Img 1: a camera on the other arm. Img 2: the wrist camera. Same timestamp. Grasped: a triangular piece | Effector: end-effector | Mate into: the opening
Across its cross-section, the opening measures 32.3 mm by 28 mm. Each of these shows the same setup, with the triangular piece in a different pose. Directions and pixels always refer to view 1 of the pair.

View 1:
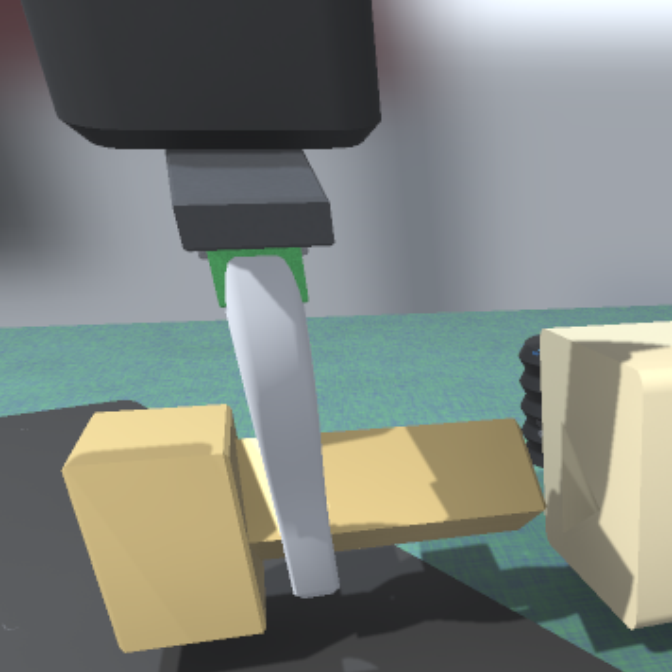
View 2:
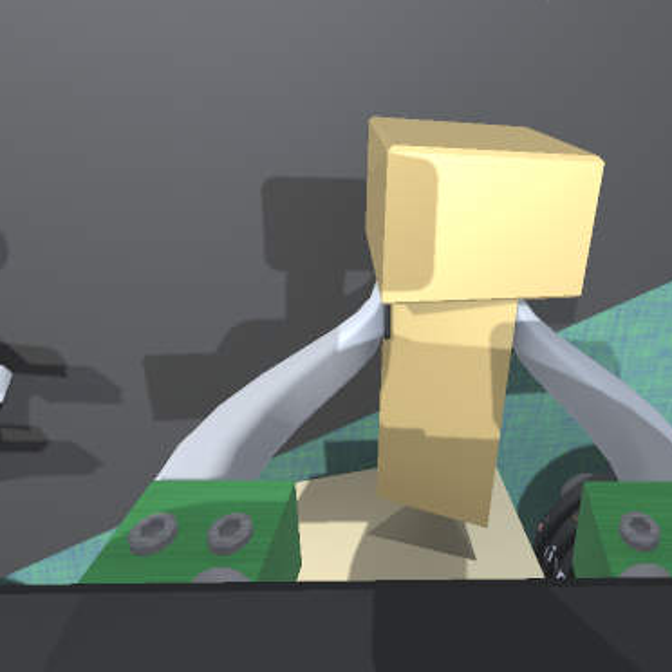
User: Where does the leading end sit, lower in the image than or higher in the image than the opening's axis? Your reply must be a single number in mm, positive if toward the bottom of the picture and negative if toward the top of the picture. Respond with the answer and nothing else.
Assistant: -2
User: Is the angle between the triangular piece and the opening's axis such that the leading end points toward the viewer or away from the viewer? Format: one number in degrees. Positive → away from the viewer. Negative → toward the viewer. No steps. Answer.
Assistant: -2
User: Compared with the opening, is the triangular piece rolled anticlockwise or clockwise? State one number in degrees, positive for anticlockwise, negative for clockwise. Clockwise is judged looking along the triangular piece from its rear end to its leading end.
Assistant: -1
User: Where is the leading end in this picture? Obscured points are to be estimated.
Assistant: (529, 486)
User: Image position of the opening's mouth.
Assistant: (574, 488)
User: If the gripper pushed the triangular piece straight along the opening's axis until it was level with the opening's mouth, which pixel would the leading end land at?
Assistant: (570, 481)

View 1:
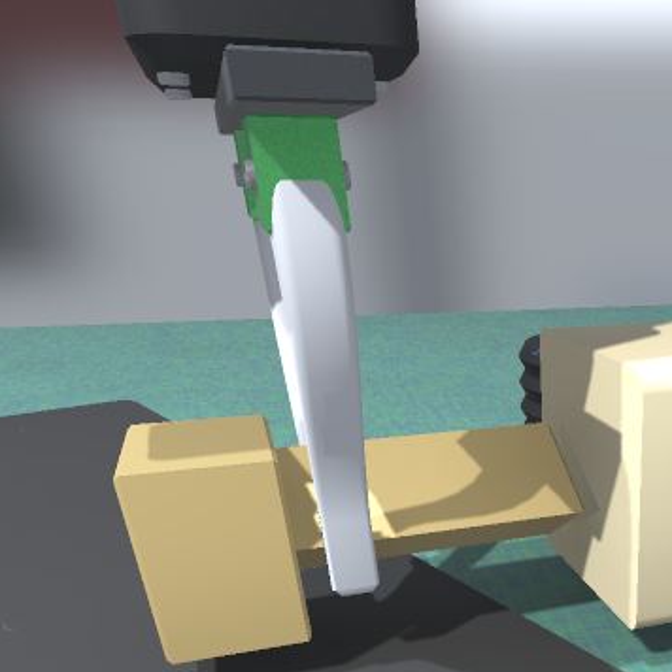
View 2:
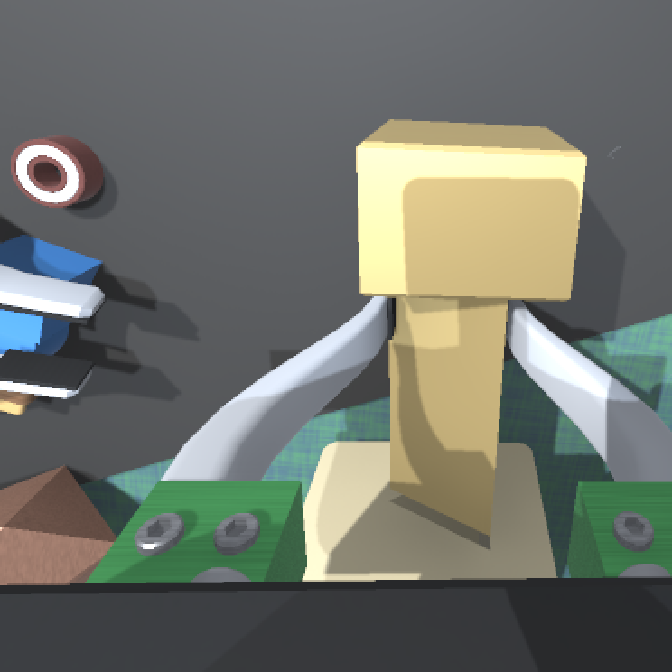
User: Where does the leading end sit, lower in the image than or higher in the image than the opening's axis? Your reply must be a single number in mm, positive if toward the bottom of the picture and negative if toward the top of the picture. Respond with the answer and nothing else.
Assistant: 0
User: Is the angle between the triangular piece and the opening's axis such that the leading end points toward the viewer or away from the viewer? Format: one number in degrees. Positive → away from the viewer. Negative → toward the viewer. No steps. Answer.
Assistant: 0
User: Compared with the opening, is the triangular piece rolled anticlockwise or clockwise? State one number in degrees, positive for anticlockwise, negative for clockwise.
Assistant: 0
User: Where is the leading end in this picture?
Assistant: (563, 489)
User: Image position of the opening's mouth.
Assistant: (574, 488)
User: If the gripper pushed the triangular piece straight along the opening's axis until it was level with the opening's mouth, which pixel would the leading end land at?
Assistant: (574, 488)

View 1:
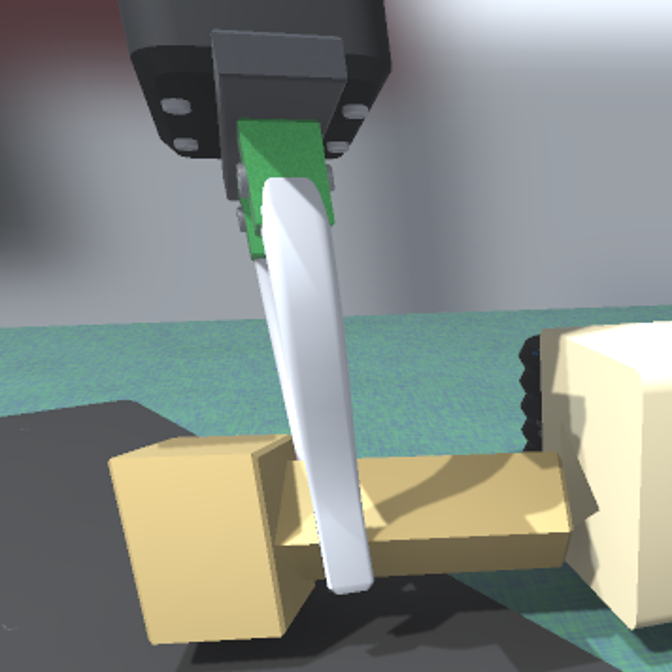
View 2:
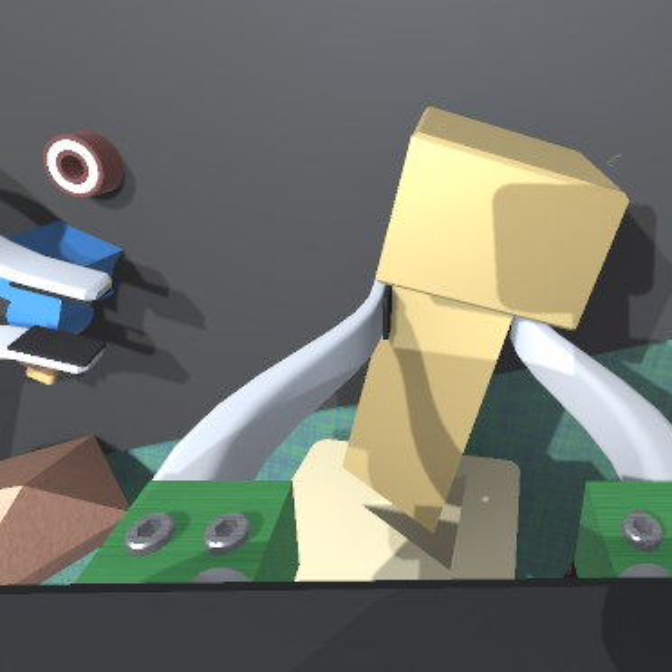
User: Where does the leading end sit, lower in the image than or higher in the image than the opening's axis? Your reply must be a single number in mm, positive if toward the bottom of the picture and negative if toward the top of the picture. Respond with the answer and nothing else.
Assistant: 7
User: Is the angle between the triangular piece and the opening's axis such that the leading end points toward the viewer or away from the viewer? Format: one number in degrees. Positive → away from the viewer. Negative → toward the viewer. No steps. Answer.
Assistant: -13
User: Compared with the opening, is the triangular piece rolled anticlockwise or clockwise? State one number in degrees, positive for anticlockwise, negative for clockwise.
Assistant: 9
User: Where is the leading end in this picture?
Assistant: (566, 517)
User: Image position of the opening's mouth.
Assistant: (574, 488)
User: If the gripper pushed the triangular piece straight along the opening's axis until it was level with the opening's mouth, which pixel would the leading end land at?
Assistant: (584, 514)
